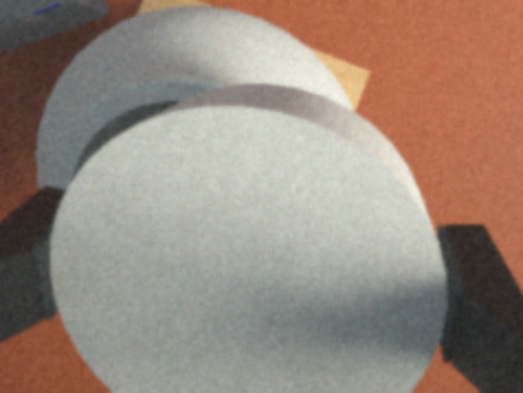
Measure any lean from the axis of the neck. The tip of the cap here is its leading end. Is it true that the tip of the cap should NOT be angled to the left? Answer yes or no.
no
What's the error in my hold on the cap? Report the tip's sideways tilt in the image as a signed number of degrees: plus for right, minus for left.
8.8°
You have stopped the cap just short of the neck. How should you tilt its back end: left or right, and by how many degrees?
Right, 8.8°
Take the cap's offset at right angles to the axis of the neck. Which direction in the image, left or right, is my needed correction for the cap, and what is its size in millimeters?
Left, 16.0 mm
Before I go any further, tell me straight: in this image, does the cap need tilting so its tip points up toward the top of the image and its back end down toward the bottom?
No
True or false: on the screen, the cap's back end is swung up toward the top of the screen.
False
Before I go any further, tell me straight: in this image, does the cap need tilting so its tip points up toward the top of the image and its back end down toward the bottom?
No
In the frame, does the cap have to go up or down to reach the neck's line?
It has to go up in the frame.
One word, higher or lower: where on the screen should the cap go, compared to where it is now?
higher
